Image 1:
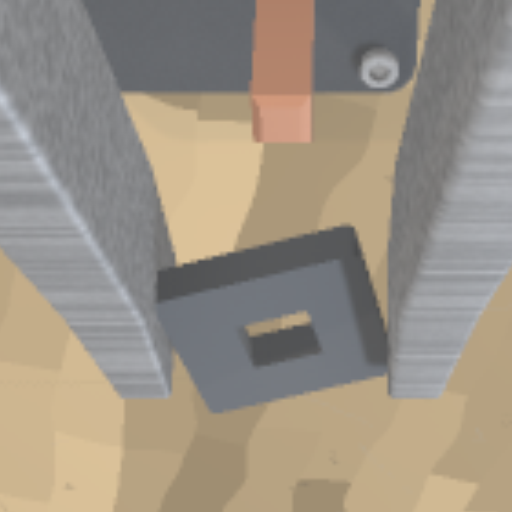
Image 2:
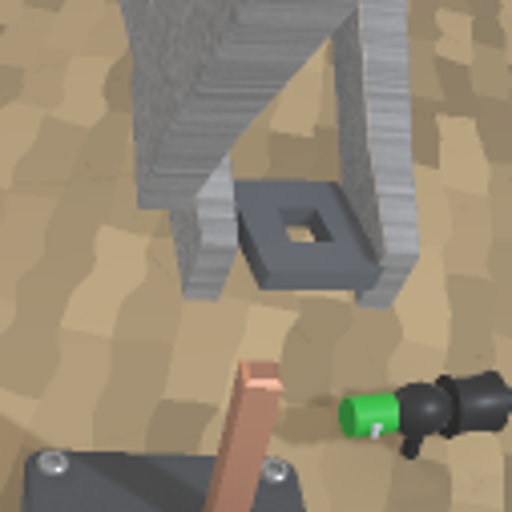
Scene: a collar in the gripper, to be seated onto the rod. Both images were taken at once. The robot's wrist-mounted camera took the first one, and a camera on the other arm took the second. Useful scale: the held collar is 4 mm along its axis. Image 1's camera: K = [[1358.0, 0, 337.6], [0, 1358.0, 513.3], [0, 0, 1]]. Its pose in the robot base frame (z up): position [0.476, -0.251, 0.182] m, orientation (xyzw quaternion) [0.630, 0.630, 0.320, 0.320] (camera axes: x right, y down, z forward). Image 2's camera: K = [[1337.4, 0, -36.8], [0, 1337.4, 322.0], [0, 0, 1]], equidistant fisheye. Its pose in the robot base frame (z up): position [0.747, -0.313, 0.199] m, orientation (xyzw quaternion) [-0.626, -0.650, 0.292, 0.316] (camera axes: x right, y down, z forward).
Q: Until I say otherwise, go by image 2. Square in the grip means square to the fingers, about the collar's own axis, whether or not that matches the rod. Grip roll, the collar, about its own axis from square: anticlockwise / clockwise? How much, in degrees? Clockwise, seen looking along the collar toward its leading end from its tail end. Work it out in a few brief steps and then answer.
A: Across its leading end, its midline runs from (236, 243) to (352, 244)
Square in the fingers, that would run from (233, 233) to (355, 253)
So it's rolled about 12° anticlockwise
So: 12 deg anticlockwise

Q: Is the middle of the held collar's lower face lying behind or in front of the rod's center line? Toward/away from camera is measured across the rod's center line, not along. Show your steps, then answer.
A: Image 2: leading end at (295, 243), rod at (262, 369)
Image 1: leading end at (275, 308), rod at (281, 125)
Let g be the gap along the axis, d the offset away from image 2's camera, and s the offset to the right in image 2
s ≈ 0.5 mm
In image 2 it looks 20.7 mm out along the axis: 0.78 g + 0.63 d = 20.7
In image 1 it looks 18.5 mm out along the axis: 0.62 g - 0.76 d + 0.19 s = 18.5
Solving: g = 27.8 mm, d = -1.5 mm
So: In front

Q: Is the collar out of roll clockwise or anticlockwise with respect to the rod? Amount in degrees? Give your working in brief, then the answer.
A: Across its leading end, its midline runs from (236, 243) to (352, 244)
Matched to the rod, that would run from (233, 233) to (356, 253)
So it's rolled about 12° anticlockwise
So: 12 deg anticlockwise
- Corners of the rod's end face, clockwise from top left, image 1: (260, 108), (301, 108), (302, 141), (261, 141)
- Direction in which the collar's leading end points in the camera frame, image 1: [-0.13, -0.87, 0.48]
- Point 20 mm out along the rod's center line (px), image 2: (284, 277)
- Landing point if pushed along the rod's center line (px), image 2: (263, 376)
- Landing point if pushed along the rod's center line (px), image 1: (282, 136)

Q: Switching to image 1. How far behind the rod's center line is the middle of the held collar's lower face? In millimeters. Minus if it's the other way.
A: 1.6
